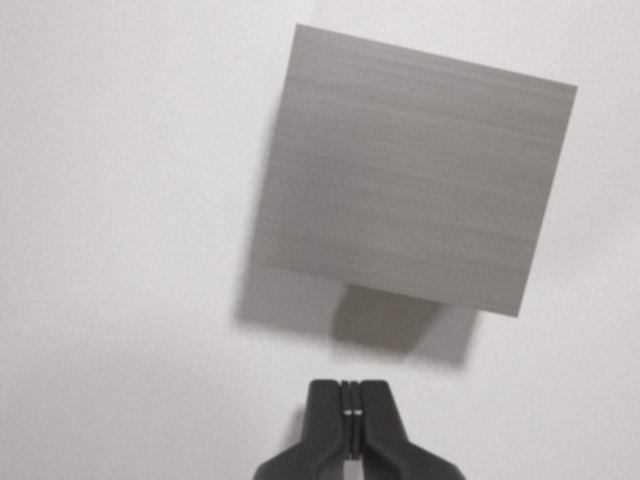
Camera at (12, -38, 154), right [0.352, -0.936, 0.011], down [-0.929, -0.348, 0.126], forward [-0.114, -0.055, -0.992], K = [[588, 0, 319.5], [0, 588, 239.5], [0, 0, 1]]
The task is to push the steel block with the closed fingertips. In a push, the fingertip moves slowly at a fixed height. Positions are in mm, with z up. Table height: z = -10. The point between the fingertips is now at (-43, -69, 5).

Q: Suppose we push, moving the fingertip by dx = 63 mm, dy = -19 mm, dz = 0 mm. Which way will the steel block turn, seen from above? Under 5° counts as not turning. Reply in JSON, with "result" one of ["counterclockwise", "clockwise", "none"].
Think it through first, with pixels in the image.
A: The push goes from (348, 402) to (505, 207).
In the image, it goes mostly up.
The center of mass is at (401, 174).
The push's line passes right of the center of mass.
Pushing up, right of the center of mass, turns it counterclockwise.
Answer: {"result": "counterclockwise"}
